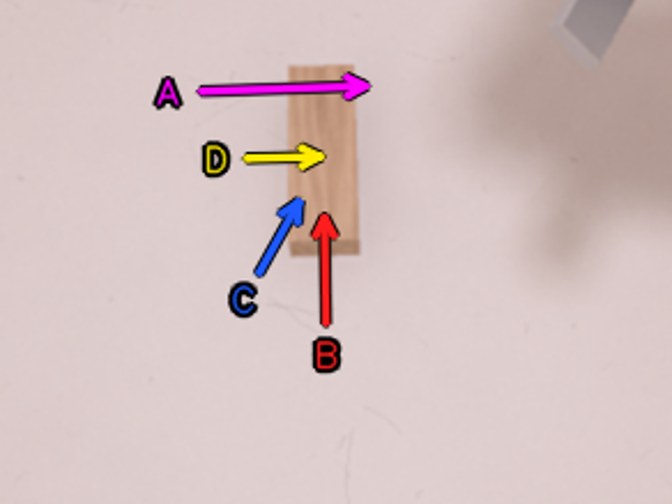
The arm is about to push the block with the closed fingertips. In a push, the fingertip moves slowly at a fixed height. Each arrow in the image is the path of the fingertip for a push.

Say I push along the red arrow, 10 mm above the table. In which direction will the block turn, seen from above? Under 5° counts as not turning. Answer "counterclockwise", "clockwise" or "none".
none
